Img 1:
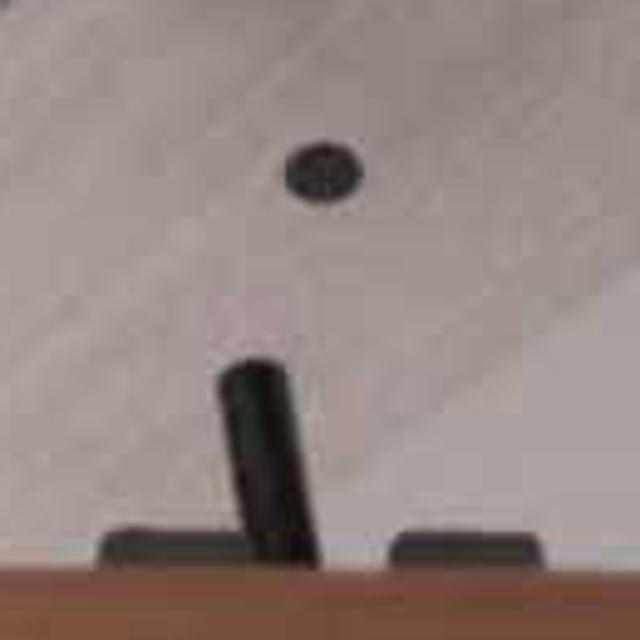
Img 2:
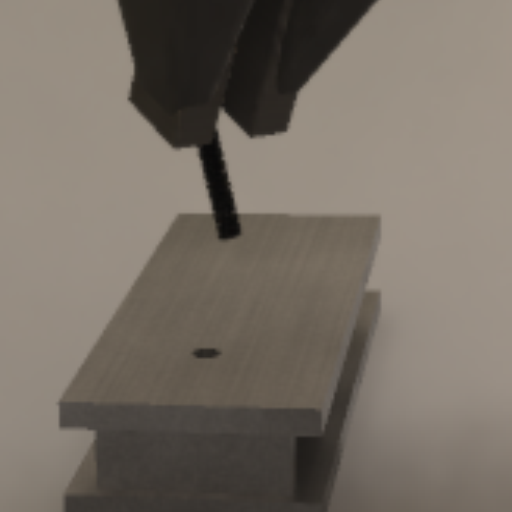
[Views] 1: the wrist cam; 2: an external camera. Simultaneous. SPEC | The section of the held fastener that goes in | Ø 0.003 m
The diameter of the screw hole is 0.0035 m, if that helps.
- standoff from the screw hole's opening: 14 mm

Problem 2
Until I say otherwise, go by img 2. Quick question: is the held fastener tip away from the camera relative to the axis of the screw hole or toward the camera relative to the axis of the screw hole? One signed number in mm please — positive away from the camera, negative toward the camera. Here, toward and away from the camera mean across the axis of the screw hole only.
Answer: 1

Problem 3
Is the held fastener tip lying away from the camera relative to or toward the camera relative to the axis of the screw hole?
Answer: away
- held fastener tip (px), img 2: (230, 236)
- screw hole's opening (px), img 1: (322, 173)
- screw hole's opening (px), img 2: (206, 353)
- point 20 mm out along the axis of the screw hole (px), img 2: (202, 184)
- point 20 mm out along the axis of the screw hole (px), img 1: (335, 512)

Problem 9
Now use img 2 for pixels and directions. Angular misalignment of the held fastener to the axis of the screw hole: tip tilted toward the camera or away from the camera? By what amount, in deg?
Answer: 5 deg toward

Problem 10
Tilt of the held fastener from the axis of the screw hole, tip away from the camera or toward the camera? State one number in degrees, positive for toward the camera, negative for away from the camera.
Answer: 5
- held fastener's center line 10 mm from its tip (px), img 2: (210, 151)
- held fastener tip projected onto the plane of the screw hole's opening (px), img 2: (232, 350)
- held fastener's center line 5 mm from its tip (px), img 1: (270, 483)
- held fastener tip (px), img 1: (252, 377)
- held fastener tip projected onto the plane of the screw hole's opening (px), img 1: (249, 156)
